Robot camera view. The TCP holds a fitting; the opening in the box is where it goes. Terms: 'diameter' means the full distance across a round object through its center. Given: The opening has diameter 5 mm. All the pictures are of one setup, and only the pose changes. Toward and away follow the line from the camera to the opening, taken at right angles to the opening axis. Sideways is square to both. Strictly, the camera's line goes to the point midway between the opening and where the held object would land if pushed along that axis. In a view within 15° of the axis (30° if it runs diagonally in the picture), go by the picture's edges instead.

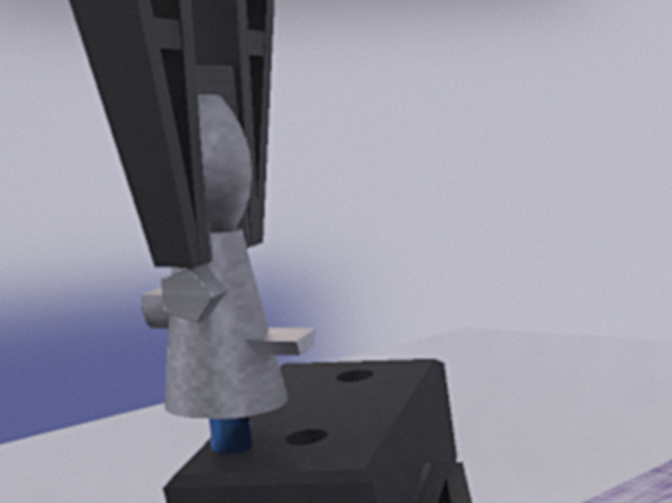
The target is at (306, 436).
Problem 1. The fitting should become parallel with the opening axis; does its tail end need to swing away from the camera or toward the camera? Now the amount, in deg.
toward, 5°
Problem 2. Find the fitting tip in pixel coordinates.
(232, 448)

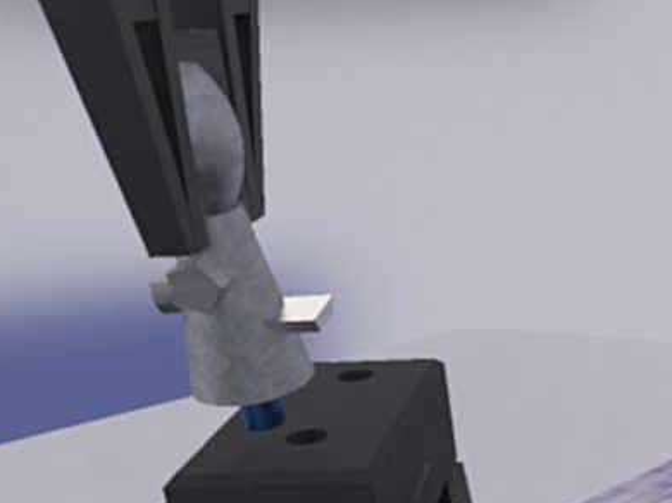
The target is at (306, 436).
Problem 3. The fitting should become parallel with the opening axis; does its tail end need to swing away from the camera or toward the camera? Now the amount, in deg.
away, 4°
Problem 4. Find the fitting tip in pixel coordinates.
(265, 423)

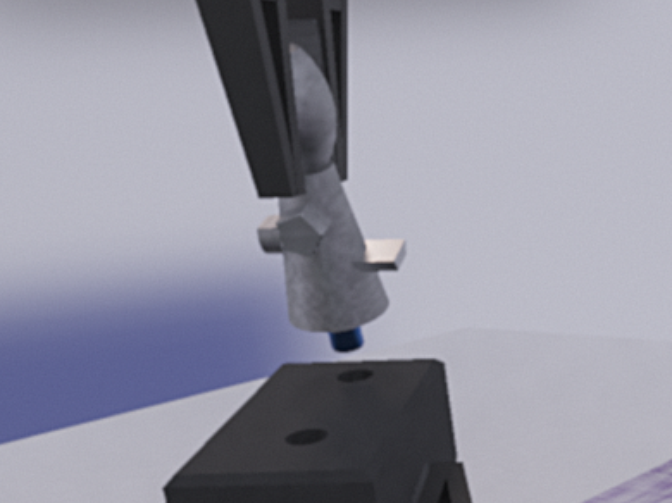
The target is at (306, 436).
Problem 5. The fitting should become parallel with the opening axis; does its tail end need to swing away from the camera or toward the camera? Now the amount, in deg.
away, 9°
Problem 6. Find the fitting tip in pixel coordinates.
(348, 345)
